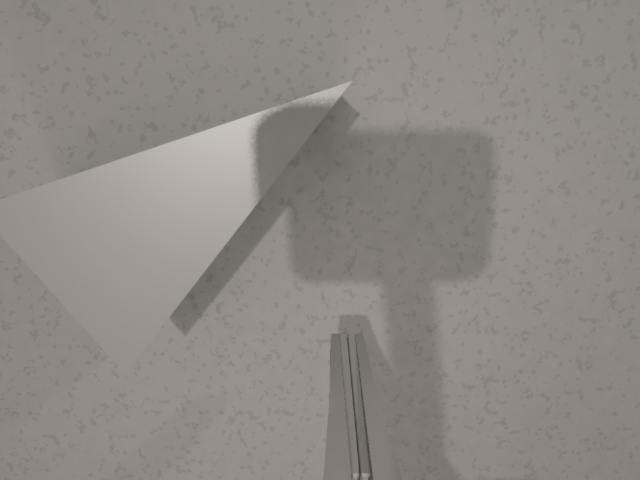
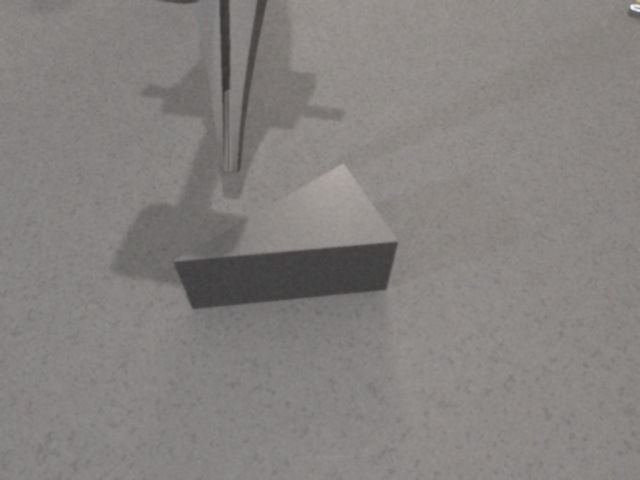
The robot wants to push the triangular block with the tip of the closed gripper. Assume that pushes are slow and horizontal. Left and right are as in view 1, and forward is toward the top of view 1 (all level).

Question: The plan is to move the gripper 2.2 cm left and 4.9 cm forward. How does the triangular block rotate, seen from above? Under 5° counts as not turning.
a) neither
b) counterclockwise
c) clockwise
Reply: b

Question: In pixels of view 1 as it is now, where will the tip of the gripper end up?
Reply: (253, 136)

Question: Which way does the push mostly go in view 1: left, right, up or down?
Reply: up
